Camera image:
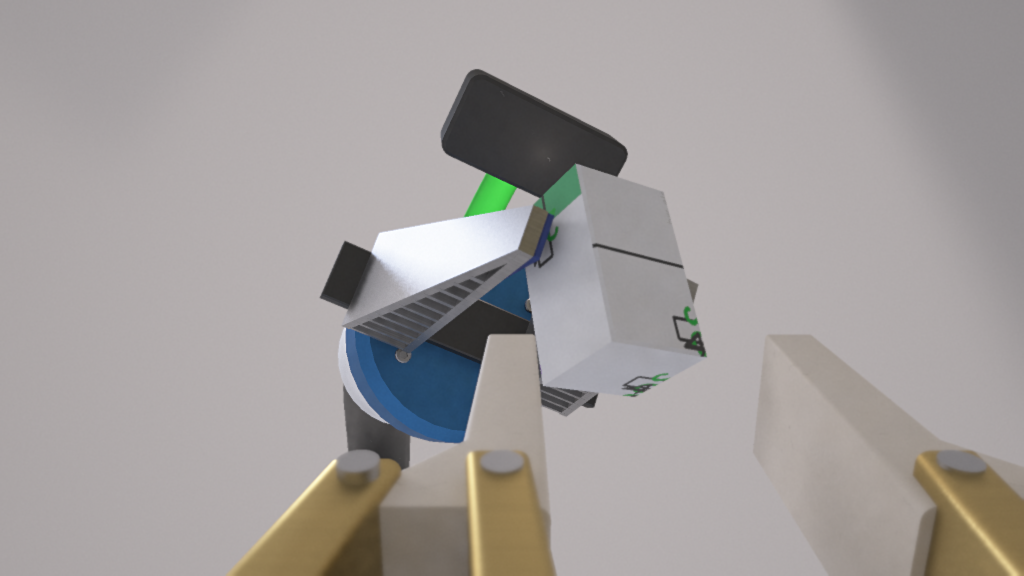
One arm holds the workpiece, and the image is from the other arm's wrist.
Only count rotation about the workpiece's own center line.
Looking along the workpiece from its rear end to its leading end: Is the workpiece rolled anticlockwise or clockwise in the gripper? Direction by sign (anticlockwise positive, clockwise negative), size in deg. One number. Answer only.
-19
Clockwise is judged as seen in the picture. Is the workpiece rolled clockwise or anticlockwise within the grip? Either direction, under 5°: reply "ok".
anticlockwise
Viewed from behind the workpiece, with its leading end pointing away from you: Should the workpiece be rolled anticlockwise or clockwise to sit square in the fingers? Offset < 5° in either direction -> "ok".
anticlockwise
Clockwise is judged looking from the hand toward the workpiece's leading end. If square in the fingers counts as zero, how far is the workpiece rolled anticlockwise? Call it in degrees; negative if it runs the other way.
-19
